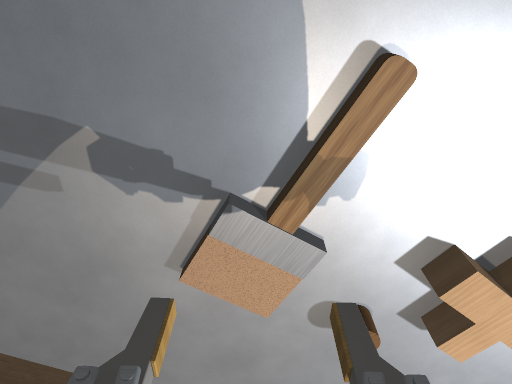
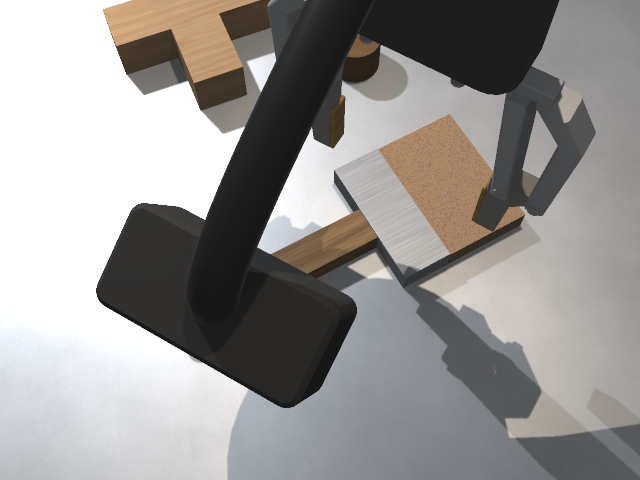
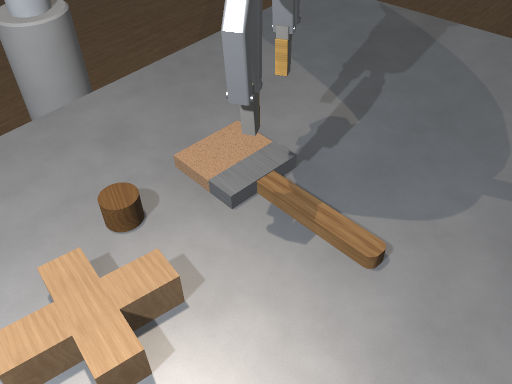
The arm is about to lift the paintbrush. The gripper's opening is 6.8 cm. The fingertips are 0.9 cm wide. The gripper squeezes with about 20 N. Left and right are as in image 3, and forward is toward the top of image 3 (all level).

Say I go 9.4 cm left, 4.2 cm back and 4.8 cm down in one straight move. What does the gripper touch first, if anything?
Nothing
